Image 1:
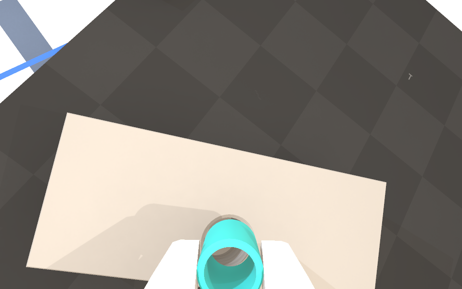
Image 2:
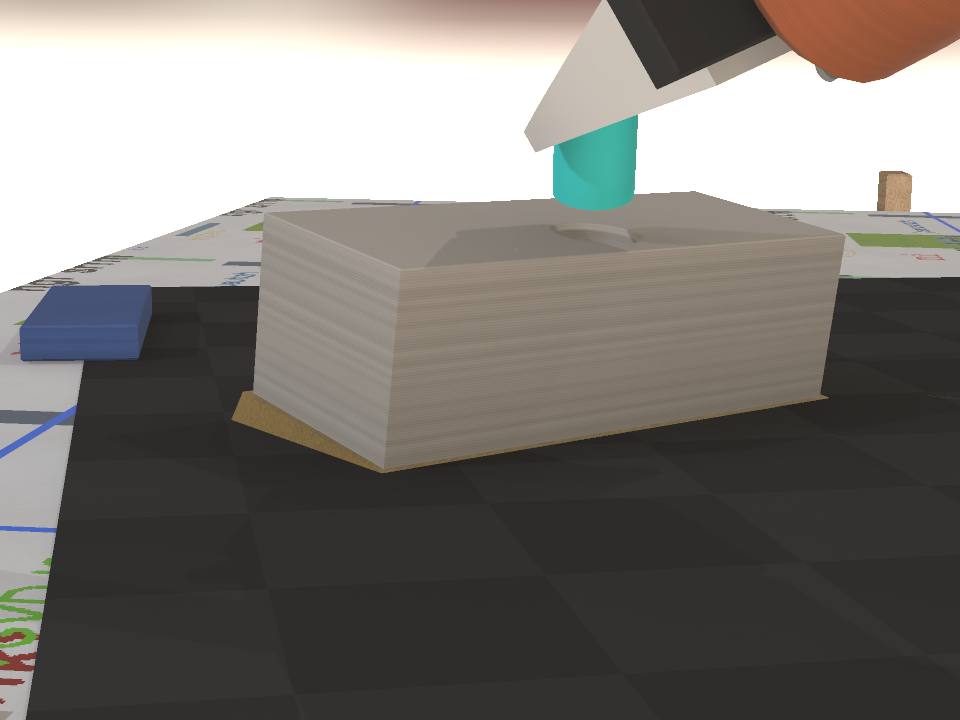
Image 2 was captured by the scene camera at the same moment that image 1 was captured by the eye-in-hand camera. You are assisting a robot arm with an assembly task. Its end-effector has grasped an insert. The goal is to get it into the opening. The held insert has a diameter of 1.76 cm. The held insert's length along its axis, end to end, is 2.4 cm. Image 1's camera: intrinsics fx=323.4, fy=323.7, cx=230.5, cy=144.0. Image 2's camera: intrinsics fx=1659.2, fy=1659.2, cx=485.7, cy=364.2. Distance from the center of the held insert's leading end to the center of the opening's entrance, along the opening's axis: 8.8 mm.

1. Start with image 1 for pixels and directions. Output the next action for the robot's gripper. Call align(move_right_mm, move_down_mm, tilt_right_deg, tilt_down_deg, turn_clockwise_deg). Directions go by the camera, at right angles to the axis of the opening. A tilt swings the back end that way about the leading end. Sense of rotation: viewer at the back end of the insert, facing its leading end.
align(1.6, 0.9, 14, -5, 0)
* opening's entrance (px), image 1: (228, 243)
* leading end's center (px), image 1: (230, 245)
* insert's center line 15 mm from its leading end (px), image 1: (230, 261)
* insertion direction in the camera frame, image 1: [-0.25, 0.10, 0.96]
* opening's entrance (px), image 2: (596, 232)
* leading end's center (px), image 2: (593, 192)
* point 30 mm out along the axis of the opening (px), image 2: (612, 93)
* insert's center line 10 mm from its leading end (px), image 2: (594, 149)
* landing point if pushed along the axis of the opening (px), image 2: (588, 232)
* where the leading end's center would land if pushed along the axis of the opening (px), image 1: (224, 240)
